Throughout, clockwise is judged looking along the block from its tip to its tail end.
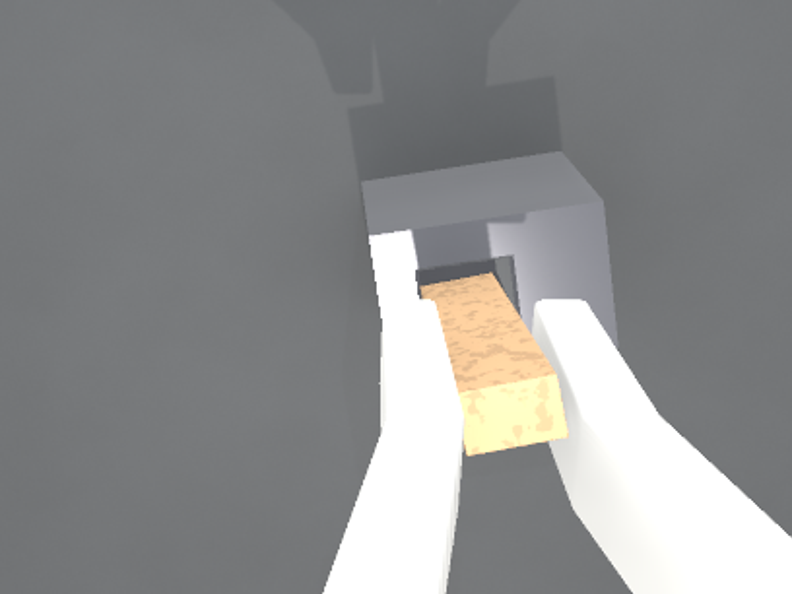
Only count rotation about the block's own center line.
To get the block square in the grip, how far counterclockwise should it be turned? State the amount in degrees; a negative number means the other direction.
12
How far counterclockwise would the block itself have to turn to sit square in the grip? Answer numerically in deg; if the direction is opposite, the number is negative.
12
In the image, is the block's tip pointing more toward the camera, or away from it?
Away
